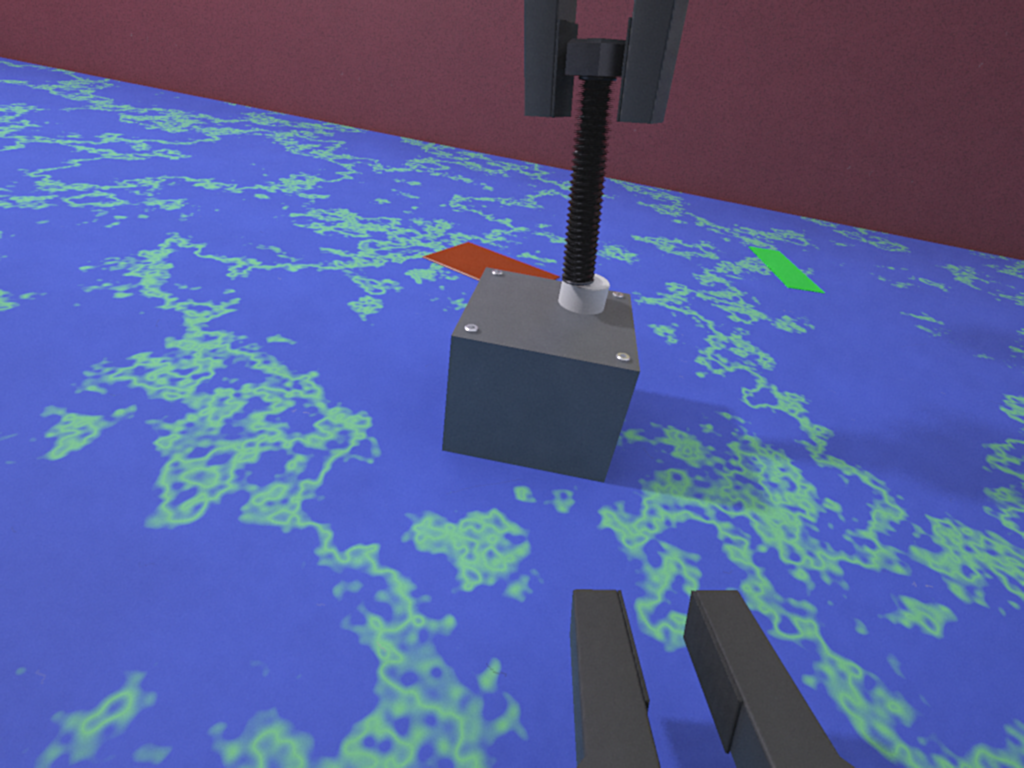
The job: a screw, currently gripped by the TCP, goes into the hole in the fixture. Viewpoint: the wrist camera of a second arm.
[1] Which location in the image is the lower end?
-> [577, 280]
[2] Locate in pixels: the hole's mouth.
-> [586, 279]
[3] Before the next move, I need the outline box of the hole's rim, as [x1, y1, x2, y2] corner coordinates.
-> [570, 273, 602, 286]
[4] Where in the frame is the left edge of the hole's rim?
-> [570, 276]
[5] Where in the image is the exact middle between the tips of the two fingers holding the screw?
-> [592, 119]
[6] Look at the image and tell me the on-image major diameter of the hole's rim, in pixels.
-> 33 px
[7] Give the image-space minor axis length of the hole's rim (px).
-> 12 px
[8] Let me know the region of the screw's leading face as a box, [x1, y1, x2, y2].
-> [561, 275, 593, 286]
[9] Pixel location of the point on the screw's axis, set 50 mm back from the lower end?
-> [593, 124]
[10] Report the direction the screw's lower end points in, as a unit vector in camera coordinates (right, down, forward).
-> [-0.04, 0.87, 0.49]
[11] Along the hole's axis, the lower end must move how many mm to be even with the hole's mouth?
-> 2.6 mm
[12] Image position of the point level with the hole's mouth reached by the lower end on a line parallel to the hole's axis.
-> [576, 287]
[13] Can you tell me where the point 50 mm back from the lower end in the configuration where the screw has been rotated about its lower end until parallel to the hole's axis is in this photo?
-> [611, 127]
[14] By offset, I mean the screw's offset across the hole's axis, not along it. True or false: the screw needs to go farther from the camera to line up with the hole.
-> True
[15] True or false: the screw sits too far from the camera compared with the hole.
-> False
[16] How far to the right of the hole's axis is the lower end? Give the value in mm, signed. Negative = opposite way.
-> -3.1
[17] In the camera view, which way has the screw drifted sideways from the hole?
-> To the left
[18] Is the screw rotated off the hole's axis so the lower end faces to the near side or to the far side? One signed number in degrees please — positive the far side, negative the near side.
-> -3
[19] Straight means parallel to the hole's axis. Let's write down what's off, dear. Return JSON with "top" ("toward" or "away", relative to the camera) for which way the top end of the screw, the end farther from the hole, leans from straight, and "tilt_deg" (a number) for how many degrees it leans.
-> {"top": "away", "tilt_deg": 3}
